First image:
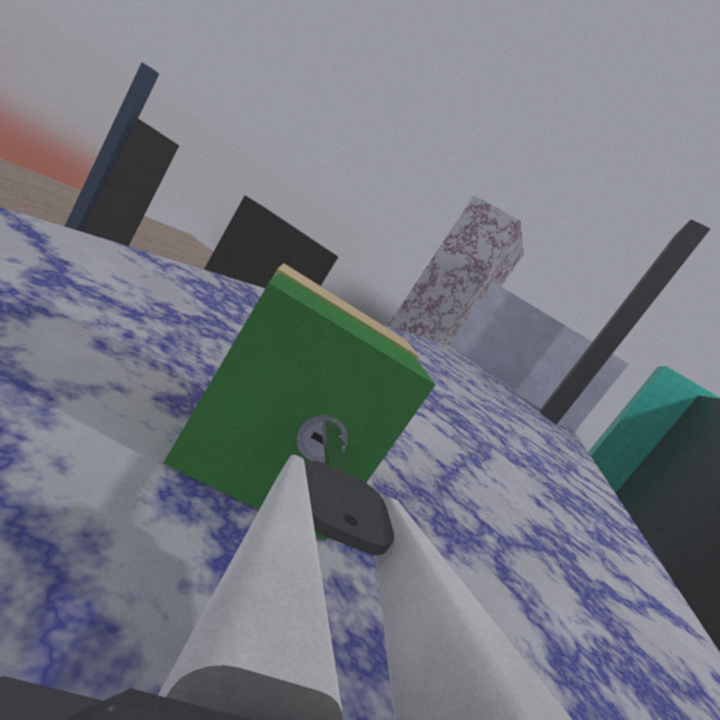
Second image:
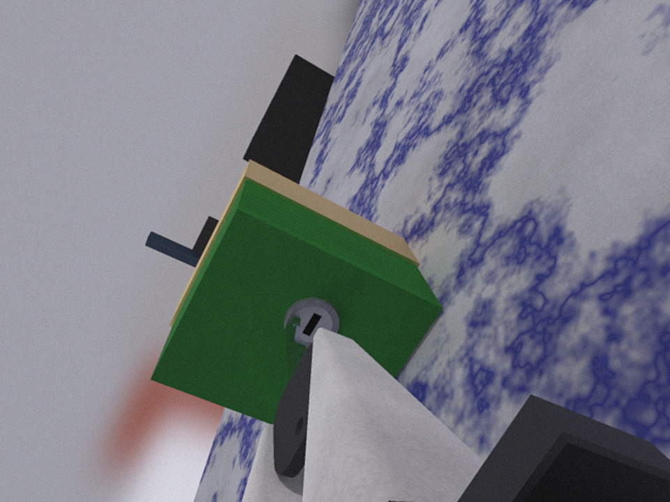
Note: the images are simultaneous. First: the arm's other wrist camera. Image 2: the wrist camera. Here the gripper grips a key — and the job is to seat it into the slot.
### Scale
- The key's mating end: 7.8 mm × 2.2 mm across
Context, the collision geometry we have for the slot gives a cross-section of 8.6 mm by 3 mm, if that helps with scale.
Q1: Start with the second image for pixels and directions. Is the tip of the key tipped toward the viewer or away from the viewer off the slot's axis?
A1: Away
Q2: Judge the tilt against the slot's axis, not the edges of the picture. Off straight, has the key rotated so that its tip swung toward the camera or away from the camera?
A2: Away from the camera
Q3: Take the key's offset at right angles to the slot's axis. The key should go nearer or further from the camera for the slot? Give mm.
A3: Further, 3.5 mm.
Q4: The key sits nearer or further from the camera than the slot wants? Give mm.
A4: Nearer, 3.5 mm.
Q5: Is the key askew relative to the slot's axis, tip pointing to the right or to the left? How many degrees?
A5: 2 degrees left
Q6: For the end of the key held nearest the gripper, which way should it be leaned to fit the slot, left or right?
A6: left
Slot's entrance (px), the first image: (322,439)
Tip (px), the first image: (332,424)
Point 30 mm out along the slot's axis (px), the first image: (322,485)
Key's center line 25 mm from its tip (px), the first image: (337,461)
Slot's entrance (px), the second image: (311,324)
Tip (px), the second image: (292,317)
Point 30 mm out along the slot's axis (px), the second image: (317,380)
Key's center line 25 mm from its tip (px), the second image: (297,358)
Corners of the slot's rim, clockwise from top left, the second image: (314,312), (321,316), (309,336), (301,332)
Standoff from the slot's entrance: 0.2 mm
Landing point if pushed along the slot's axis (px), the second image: (292,316)
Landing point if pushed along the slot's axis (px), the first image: (332,424)
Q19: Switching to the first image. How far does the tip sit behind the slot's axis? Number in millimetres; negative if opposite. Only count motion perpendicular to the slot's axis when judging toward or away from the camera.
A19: -6.1
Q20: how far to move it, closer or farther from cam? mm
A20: farther, 6.1 mm
